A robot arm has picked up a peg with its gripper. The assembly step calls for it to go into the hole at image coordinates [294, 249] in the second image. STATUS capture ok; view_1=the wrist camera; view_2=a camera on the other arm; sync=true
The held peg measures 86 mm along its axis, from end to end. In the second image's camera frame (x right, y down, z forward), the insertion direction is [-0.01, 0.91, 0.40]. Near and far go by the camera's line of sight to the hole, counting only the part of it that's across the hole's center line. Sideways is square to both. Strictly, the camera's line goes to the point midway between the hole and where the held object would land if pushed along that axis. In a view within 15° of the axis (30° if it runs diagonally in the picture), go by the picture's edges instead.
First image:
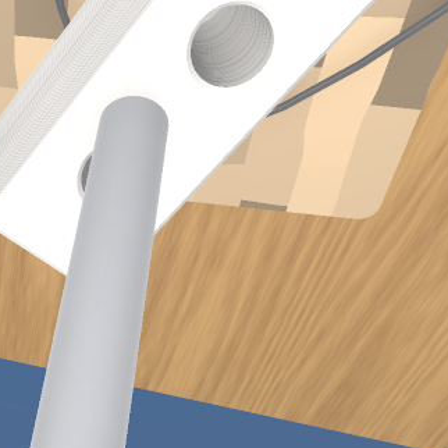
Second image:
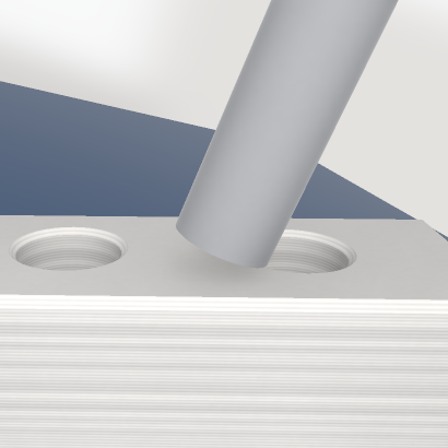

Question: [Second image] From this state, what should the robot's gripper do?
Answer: Tilt the peg's tail end 19.7 degrees to the left and 5.0 degrees toward the viewer, pivoting on its leading end. Move the peg 0.78 cm to the right and 0.66 cm away from the viewer. Then guide it straight in.
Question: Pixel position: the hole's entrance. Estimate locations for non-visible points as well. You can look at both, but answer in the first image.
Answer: (118,179)
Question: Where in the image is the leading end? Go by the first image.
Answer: (133,124)
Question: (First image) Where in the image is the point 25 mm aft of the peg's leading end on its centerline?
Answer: (113,240)
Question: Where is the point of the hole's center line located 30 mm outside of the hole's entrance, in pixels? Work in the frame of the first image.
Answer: (142,274)
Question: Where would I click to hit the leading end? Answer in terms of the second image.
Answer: (221,243)
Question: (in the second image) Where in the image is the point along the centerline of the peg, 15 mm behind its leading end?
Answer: (284,106)
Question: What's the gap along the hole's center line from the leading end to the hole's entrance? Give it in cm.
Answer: 0.26 cm
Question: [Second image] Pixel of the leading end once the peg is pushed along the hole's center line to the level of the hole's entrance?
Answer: (220,266)
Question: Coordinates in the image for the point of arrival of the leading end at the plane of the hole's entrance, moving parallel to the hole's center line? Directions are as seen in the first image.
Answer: (131,118)
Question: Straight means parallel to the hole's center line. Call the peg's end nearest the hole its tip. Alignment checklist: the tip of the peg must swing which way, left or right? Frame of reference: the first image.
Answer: left
